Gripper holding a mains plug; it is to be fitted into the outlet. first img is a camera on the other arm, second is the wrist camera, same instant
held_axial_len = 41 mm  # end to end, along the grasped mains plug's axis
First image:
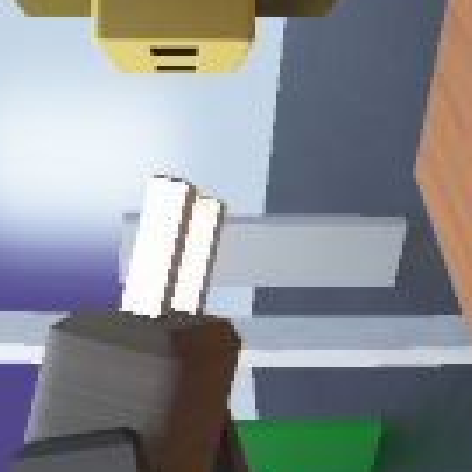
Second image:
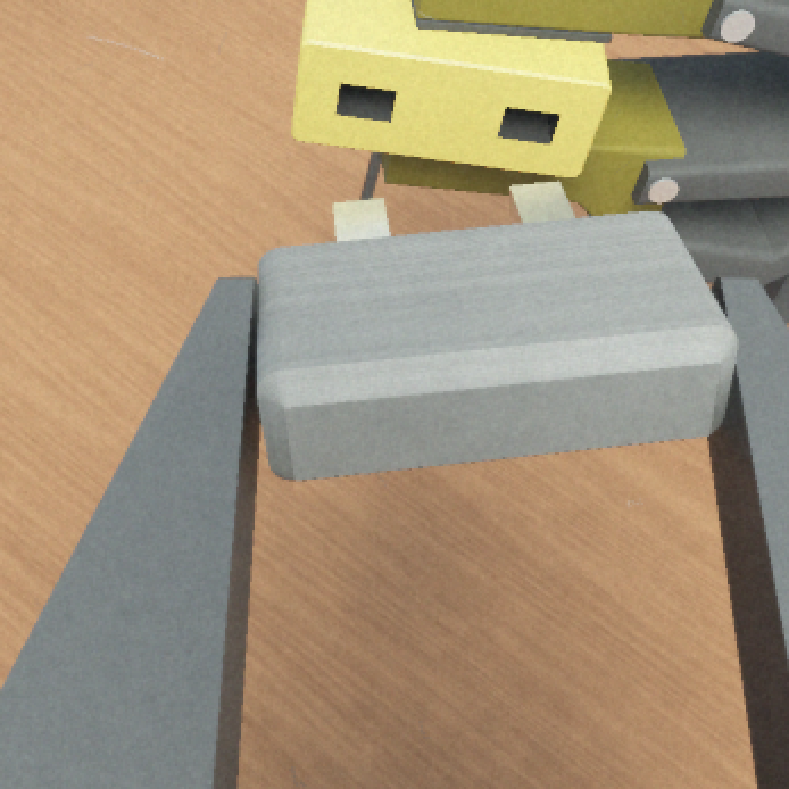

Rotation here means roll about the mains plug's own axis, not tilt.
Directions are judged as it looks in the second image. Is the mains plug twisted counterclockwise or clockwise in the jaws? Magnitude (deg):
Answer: counterclockwise, 3°
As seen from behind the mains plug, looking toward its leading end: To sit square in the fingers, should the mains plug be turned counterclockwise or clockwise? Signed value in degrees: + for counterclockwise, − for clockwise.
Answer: -3
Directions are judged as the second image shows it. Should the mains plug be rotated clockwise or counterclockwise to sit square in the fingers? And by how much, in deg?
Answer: clockwise, 3°
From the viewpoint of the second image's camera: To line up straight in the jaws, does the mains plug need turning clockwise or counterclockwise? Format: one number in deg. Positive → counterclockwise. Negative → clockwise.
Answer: -3
